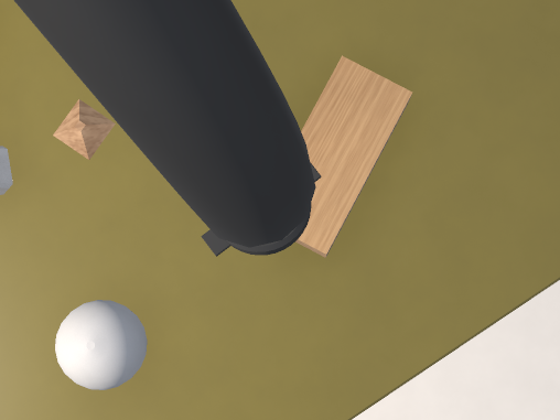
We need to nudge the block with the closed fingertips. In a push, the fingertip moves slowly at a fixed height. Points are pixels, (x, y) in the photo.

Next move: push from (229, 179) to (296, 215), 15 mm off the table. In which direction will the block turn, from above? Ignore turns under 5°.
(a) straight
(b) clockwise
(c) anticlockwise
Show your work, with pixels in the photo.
In the photo, it goes mostly right.
The center of mass is at (333, 158).
The push's line passes below the center of mass.
Pushing right, below the center of mass, turns it counterclockwise.
Answer: c
